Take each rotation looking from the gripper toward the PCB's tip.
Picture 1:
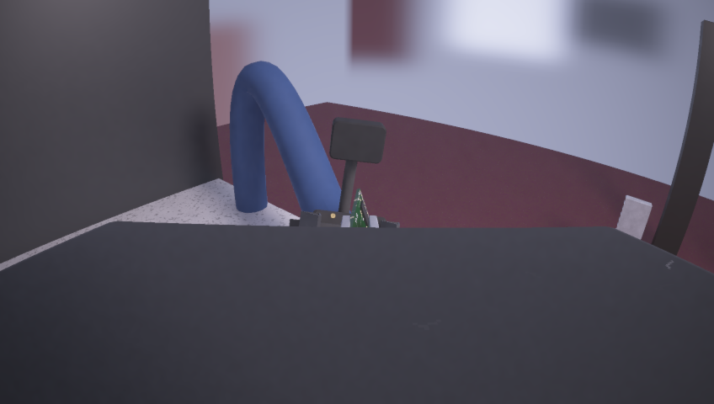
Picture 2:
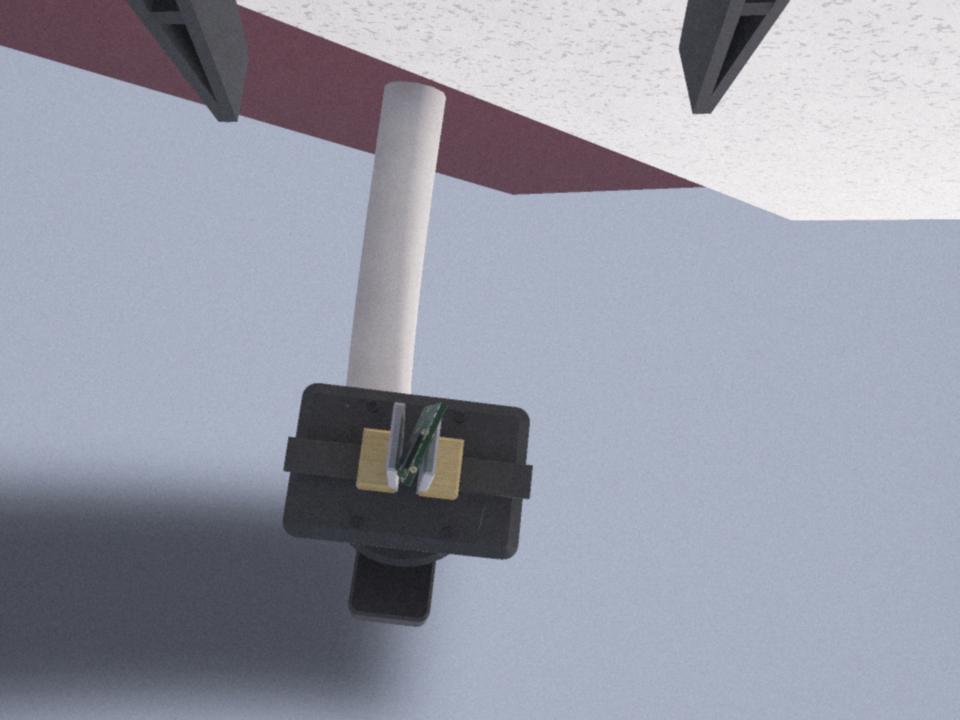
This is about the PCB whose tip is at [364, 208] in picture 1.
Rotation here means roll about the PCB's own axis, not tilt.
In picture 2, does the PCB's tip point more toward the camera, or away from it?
Toward
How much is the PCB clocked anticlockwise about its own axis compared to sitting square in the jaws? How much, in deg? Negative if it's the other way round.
+18
